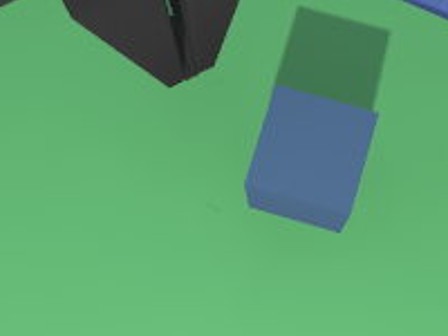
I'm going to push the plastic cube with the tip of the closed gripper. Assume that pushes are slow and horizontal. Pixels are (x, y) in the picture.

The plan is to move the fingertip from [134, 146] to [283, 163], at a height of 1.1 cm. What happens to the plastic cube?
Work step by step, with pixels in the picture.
In the picture, it goes mostly right.
The center of mass is at [309, 163].
The push's line passes through the center of mass.
Pushing right, through the center of mass, slides it with almost no turn.
Answer: It slides along with almost no turn.
